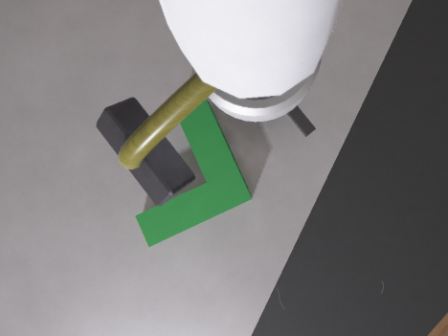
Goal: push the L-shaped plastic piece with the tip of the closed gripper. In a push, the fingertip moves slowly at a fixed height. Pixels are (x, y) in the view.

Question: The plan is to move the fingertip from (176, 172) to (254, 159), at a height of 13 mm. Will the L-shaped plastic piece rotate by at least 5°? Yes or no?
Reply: Yes
